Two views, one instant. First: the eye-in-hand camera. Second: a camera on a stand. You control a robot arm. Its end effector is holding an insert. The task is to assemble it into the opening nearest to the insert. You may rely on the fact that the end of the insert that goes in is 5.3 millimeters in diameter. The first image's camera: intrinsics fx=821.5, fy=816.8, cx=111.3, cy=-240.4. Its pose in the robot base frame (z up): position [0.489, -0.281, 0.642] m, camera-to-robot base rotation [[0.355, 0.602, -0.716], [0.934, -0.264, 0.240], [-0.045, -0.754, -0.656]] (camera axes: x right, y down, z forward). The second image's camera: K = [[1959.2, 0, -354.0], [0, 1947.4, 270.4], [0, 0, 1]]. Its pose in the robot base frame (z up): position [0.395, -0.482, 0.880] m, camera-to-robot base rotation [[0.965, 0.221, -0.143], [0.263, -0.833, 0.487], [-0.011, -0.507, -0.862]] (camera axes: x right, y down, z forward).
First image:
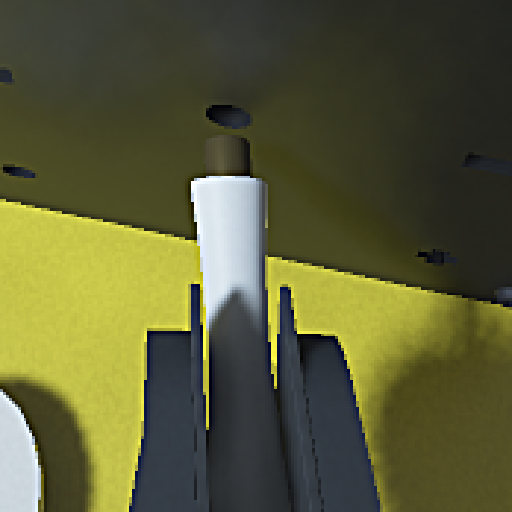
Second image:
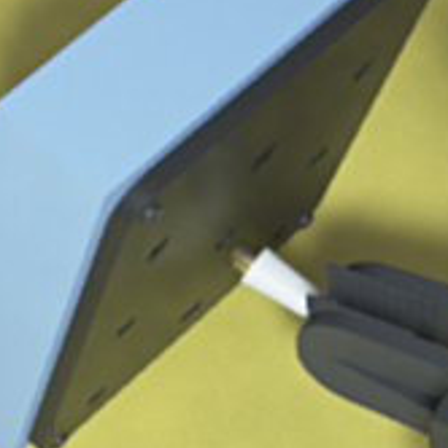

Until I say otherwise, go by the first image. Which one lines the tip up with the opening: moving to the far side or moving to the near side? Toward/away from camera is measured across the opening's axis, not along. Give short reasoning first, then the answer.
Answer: The first image: tip at (226, 142), opening at (228, 116)
The second image: tip at (233, 250), opening at (224, 240)
Let g be the gap along the axis, d the offset away from the first image's camera, and s the offset to the right in the first image
s ≈ 0.1 mm
In the first image it looks 2.8 mm out along the axis: 0.9 g + 0.43 d = 2.8
In the second image it looks 0.6 mm across the axis (down is positive): 0.55 d - 0.84 s = 0.6
Solving: g = 2.5 mm, d = 1.2 mm
Answer: near side

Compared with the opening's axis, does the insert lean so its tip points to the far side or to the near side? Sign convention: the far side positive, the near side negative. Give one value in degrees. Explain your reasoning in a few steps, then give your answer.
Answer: If it were straight, the insert would be seen about 66° from end-on
It's seen about 72° from end-on
Its back end leans 72 - 66 = 6° to the far side, so its tip points to the near side
Answer: -6

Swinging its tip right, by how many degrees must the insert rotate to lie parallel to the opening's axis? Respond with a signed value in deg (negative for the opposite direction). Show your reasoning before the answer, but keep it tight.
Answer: Tip at (226, 142)
30 mm back along its center line: (246, 476)
If it were straight, that would be at (192, 464)
The difference has a component of 56.2 px right
At about 11.2 px/mm, that's 56.2 / 11.2 = 5.0 mm
Its back end leans asin(5.0 / 30) = 10° that way, so its tip points left
Answer: 10

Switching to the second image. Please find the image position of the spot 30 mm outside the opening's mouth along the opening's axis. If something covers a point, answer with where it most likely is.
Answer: (345, 337)

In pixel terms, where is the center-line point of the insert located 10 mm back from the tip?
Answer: (276, 279)

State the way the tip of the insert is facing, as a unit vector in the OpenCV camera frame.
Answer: [-0.78, -0.58, 0.24]

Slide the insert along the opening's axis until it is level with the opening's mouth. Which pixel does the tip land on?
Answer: (223, 242)

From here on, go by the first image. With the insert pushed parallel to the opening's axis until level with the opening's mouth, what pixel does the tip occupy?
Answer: (229, 121)

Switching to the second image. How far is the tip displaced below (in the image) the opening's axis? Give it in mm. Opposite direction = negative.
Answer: 0.6

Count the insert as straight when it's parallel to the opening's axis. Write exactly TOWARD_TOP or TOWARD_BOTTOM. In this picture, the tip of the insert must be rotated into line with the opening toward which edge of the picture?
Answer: TOWARD_TOP

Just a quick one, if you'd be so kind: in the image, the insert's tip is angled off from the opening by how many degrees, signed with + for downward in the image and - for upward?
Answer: +5°
